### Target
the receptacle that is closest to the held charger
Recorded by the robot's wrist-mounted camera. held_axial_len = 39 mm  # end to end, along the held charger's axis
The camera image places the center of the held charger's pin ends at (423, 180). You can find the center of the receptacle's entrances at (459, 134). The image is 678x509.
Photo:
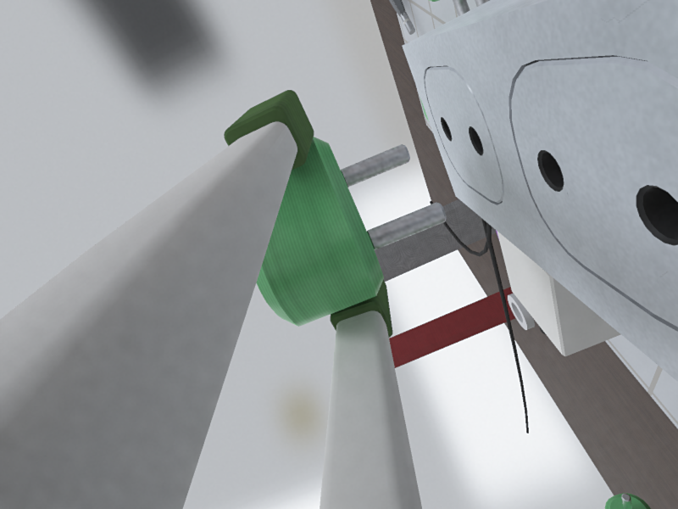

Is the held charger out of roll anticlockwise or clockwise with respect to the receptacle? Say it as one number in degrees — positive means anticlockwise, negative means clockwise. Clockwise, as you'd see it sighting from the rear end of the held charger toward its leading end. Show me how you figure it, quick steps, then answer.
Across its leading end, its midline runs from (403, 146) to (447, 218)
Matched to the receptacle, that would run from (409, 169) to (442, 193)
So it's rolled about 32° clockwise
=> -32
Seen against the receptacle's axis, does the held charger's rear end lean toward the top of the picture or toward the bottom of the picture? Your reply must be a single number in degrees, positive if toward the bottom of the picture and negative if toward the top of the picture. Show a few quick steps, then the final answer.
Leading end at (423, 180)
30 mm back along its center line: (295, 232)
If it were straight, that would be at (300, 238)
The difference has a component of 7.1 px toward the top of the picture
At about 4.52 px/mm, that's 7.1 / 4.52 = 1.6 mm
Its rear end leans asin(1.6 / 30) = 3° that way, so its leading end points toward the bottom of the picture
=> -3
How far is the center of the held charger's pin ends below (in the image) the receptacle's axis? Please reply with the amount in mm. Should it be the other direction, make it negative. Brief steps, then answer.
Leading end at (423, 180), receptacle at (459, 134)
Gap along the axis ≈ 11.2 mm
Pushed straight in, it lands at (472, 157)
Its miss has a component of 26.0 px toward the bottom of the picture
Scale that way ≈ 4.68 px/mm
Offset = 26.0 / 4.68 = 5.6 mm
=> 5.6
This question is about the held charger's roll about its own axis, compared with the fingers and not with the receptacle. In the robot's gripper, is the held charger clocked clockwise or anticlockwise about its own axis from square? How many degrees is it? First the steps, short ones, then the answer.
Across its leading end, its midline runs from (403, 146) to (447, 218)
Square in the fingers, that would run from (408, 166) to (443, 196)
So it's rolled about 28° clockwise
=> clockwise, 28 deg
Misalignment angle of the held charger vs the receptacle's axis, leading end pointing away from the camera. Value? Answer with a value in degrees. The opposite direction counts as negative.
4
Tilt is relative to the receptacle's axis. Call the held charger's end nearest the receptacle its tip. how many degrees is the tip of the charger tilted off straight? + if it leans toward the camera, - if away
-4°
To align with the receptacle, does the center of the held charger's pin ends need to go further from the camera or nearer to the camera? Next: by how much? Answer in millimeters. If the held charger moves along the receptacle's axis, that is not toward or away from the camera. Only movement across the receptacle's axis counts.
further, 2.8 mm
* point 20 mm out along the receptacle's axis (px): (375, 174)
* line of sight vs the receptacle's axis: 75 deg
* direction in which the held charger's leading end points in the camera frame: [0.93, -0.37, -0.05]
